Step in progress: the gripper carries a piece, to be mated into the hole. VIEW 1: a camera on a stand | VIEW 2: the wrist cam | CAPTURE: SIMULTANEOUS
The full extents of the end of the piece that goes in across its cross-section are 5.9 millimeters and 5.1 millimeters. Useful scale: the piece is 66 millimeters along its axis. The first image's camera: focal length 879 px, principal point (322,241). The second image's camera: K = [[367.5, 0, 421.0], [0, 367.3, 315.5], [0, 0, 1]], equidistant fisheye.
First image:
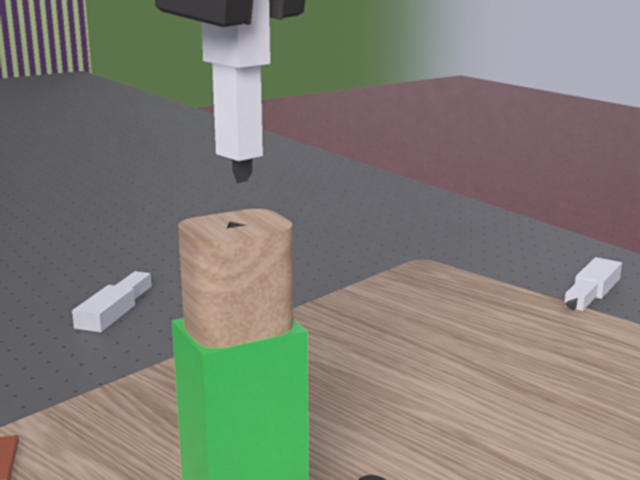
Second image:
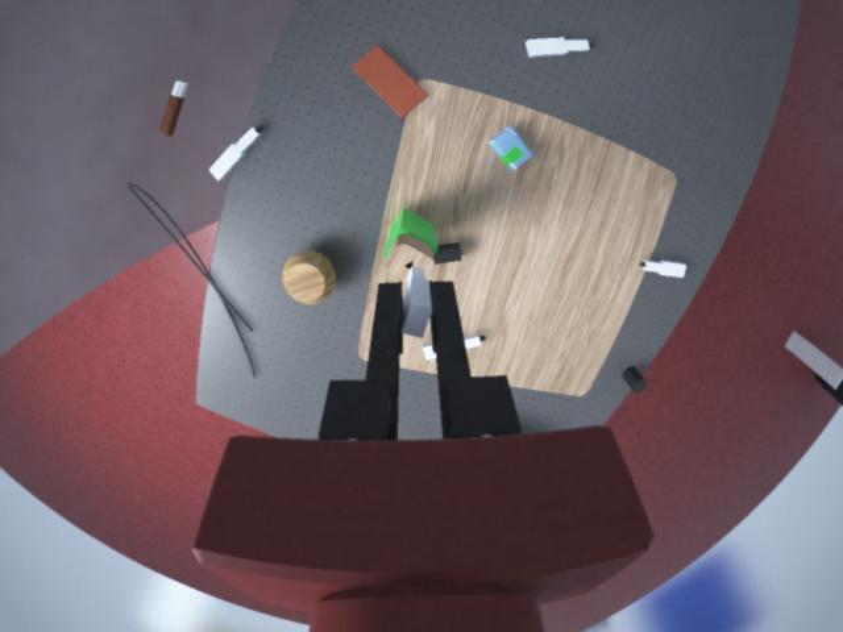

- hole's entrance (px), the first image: (234,225)
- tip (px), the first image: (240,181)
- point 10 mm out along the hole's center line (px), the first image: (233,188)
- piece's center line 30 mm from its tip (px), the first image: (236,67)
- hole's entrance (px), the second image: (409,265)
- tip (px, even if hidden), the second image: (415,271)
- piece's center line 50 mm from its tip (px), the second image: (416,305)
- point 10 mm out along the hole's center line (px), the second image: (409,271)
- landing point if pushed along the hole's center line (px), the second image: (415,265)
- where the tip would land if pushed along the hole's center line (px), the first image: (241,221)
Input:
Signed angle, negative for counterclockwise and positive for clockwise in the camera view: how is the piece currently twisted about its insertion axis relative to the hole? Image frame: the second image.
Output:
-14°
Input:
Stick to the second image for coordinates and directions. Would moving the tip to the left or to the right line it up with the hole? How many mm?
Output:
left, 4 mm
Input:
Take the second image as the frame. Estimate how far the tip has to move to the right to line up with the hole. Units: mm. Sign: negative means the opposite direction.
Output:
-4
